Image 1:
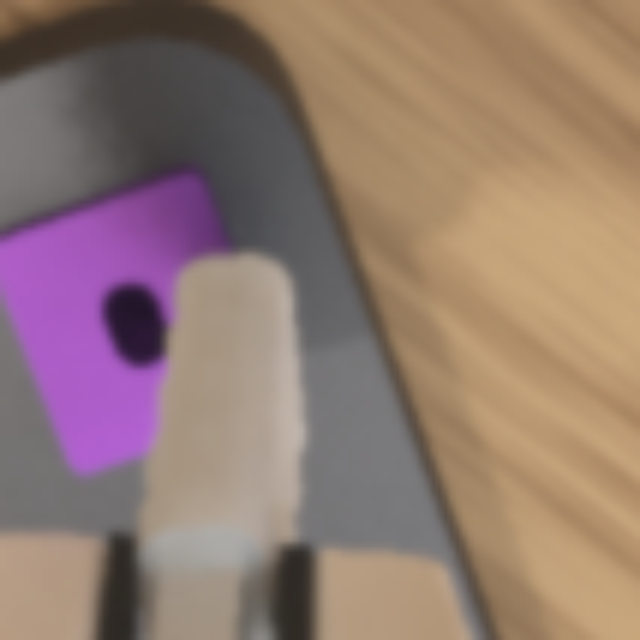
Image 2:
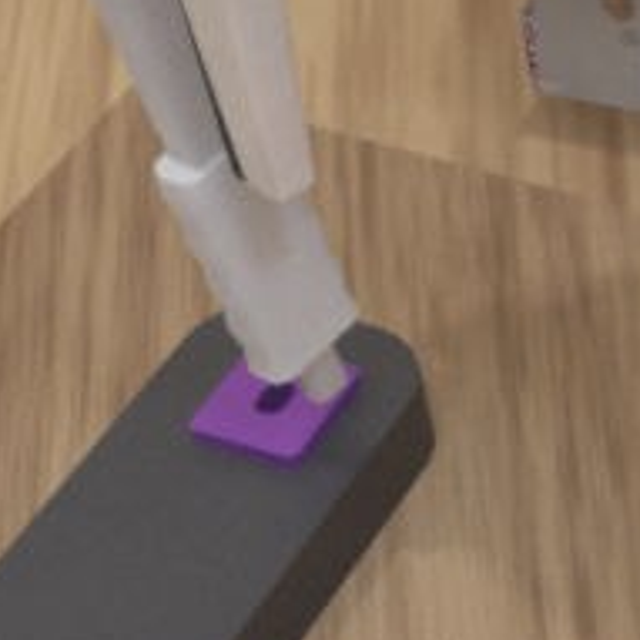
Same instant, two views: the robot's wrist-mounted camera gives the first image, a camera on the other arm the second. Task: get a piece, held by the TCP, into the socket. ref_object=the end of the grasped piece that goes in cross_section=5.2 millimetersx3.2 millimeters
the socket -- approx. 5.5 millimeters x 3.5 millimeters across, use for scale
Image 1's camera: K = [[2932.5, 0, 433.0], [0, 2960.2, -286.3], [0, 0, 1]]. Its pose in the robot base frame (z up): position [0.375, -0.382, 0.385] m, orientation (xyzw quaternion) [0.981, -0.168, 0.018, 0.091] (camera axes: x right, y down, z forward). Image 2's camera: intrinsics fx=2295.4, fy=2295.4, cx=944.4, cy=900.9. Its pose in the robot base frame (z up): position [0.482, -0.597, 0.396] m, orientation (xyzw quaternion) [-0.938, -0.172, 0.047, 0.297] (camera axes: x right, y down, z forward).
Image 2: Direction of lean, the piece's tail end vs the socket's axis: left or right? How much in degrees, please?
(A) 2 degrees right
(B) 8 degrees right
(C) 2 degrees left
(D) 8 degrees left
D
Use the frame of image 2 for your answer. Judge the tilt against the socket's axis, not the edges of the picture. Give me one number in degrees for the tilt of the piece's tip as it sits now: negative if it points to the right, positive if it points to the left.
-8°
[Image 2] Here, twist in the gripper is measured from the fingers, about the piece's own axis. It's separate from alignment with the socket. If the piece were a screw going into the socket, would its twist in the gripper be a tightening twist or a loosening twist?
It would be a loosening twist of 9 degrees.
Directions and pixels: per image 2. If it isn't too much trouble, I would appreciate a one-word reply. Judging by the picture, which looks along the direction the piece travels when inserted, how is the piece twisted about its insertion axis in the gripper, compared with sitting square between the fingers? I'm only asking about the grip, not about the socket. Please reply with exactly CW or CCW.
CCW
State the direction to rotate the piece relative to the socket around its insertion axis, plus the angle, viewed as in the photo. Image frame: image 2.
counterclockwise, 15°
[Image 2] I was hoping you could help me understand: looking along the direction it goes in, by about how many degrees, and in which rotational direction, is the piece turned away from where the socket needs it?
15° clockwise
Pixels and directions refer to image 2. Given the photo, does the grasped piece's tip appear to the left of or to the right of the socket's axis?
right
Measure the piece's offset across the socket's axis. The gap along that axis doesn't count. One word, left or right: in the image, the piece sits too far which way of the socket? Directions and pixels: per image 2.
right
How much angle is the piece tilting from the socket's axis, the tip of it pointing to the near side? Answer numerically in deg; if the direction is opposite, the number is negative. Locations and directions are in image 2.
-1
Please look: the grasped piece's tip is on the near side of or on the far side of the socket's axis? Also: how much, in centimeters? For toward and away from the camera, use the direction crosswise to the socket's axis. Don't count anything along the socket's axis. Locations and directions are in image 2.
near side, 0.4 cm
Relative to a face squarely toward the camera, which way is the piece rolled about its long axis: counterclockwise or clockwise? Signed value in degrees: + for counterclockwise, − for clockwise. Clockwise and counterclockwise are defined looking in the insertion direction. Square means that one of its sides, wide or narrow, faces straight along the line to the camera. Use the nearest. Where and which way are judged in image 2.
29
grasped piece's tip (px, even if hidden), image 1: x=247, y=300
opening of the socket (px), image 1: x=136, y=325
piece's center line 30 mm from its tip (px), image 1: x=214, y=598
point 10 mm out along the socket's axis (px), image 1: x=130, y=392
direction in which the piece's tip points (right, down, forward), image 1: [-0.01, -0.29, 0.96]
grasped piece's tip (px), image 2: x=327, y=387
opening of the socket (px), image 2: x=275, y=397
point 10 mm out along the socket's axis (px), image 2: x=254, y=327
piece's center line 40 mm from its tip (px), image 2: x=186, y=86
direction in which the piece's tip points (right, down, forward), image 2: [0.11, 0.52, 0.85]
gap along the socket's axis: 0.4 cm
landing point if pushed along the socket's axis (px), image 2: x=333, y=411
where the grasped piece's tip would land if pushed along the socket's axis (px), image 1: x=247, y=278
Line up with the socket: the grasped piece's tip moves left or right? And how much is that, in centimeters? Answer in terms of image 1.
left, 0.6 cm
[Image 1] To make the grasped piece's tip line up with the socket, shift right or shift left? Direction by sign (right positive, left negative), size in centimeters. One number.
-0.6
